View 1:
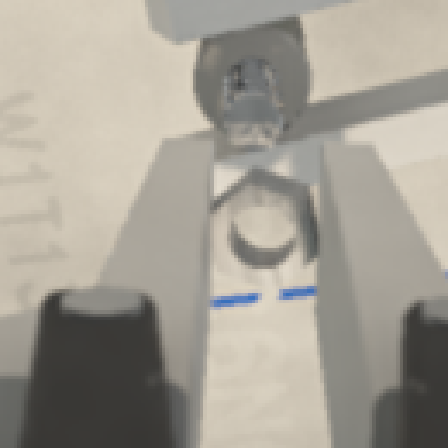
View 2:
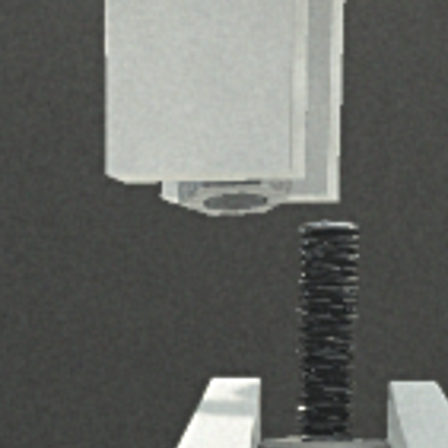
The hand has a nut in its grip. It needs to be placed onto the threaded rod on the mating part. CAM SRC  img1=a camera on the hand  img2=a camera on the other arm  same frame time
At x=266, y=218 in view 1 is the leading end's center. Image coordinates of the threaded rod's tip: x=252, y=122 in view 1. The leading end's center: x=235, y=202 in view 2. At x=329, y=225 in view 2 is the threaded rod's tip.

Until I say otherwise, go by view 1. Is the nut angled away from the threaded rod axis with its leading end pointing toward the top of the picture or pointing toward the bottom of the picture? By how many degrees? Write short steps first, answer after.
Leading end at x=266, y=218
10 mm back along its center line: x=255, y=259
If it were straight, that would be at x=268, y=248
The difference has a component of 11.2 px toward the bottom of the picture
At about 10.57 px/mm, that's 11.2 / 10.57 = 1.1 mm
Its back end leans asin(1.1 / 10) = 6° that way, so its leading end points toward the top of the picture
Answer: Up, 6 deg
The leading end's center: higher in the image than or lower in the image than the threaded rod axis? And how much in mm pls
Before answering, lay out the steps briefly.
Leading end at x=266, y=218, threaded rod at x=252, y=122
Gap along the axis ≈ 2.1 mm
Pushed straight on, it lands at x=266, y=212
Its miss has a component of 90.1 px toward the bottom of the picture
Scale that way ≈ 9.99 px/mm
Offset = 90.1 / 9.99 = 9.0 mm
Answer: Lower, 9.0 mm
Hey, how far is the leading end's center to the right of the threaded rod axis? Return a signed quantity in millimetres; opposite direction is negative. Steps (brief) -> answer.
Leading end at x=266, y=218, threaded rod at x=252, y=122
Gap along the axis ≈ 2.1 mm
Pushed straight on, it lands at x=266, y=212
Its miss has a component of 15.0 px to the right
Scale that way ≈ 10.28 px/mm
Offset = 15.0 / 10.28 = 1.5 mm
Answer: 1.5
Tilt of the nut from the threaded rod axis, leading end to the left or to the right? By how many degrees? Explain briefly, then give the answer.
Leading end at x=266, y=218
10 mm back along its center line: x=255, y=259
If it were straight, that would be at x=268, y=248
The difference has a component of 12.0 px to the left
At about 11.09 px/mm, that's 12.0 / 11.09 = 1.1 mm
Its back end leans asin(1.1 / 10) = 6° that way, so its leading end points to the right
Answer: Right, 6 deg
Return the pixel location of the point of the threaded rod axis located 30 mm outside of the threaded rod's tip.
x=253, y=205
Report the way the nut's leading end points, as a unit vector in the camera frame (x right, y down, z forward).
[0.14, -0.39, 0.91]
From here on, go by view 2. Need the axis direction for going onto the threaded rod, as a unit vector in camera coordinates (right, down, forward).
[-0.02, 1.00, 0.07]
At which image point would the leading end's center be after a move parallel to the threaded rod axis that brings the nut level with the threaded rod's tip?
x=235, y=223
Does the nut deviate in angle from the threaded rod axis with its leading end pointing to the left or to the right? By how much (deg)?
Right, 5 deg
